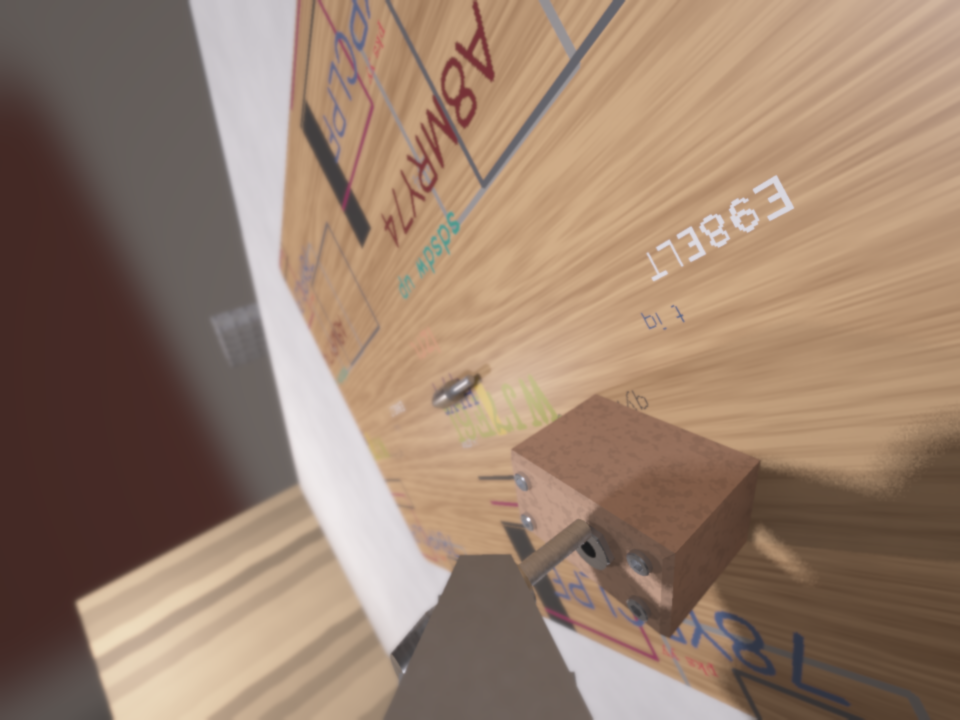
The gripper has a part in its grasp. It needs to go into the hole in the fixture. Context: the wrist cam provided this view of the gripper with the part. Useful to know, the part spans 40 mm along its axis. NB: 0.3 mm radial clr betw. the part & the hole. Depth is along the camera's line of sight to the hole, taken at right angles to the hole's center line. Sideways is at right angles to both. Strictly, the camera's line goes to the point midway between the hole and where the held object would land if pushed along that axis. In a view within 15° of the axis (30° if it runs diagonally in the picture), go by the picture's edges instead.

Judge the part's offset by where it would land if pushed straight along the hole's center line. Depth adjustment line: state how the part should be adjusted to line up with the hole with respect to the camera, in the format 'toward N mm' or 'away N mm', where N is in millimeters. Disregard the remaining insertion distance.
away 9.4 mm

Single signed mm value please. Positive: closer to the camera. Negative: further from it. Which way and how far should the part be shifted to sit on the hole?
-9.4

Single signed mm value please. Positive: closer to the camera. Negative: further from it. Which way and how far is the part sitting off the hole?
9.4

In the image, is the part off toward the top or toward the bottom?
Top

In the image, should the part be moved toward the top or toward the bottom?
Bottom

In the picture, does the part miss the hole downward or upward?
It misses upward in the picture.

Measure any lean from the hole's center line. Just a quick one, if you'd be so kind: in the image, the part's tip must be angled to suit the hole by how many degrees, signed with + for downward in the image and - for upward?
-2°

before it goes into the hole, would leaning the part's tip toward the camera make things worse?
no
